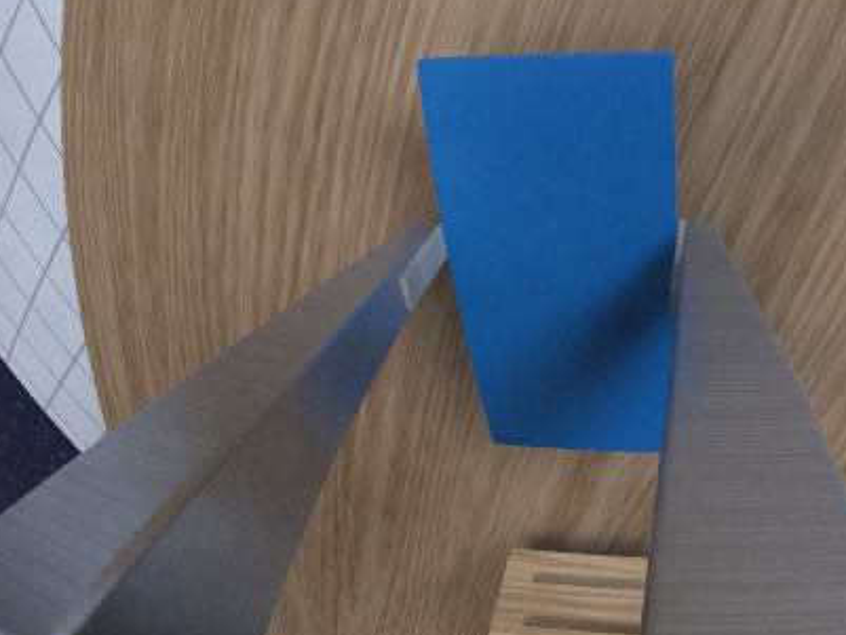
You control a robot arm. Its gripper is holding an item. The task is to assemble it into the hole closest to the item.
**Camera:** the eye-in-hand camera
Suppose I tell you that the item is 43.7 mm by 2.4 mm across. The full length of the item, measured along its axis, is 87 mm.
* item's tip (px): (587, 447)
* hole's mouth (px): (612, 582)
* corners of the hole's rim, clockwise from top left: (533, 570), (694, 579), (694, 591), (531, 581)
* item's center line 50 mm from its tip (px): (559, 255)
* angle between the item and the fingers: 90°
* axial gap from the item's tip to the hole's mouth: 55.4 mm
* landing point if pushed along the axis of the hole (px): (612, 580)
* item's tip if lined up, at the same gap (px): (587, 449)

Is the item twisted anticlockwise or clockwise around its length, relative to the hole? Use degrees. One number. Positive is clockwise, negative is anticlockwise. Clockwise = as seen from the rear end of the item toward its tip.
0
